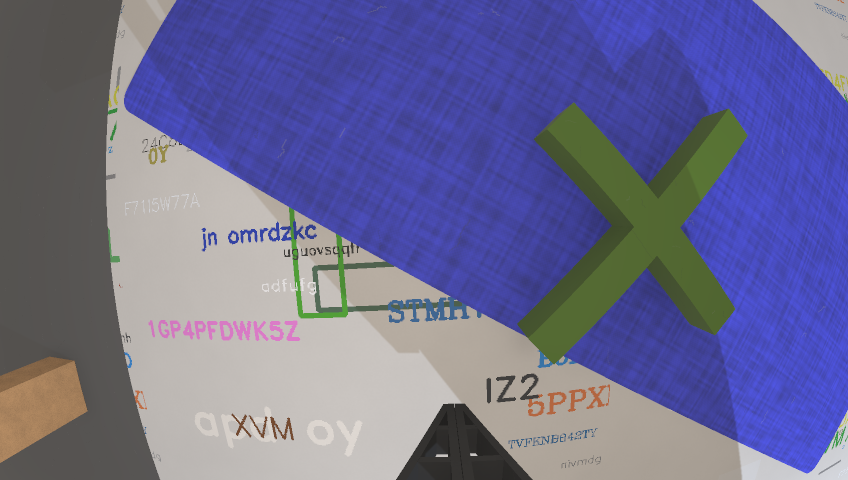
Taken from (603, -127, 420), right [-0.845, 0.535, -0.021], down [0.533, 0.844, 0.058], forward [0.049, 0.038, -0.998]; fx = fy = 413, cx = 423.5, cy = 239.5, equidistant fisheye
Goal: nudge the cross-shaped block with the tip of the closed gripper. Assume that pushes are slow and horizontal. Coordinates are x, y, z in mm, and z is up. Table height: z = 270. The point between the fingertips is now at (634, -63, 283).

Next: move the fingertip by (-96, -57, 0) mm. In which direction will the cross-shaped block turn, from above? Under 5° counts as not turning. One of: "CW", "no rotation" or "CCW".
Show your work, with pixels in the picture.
The push goes from (453, 413) to (597, 136).
In the picture, it goes mostly up.
The center of mass is at (645, 226). Projected to the push's height, it's at (650, 226).
The push's line passes left of the center of mass.
Pushing up, left of the center of mass, turns it clockwise.
Answer: CW
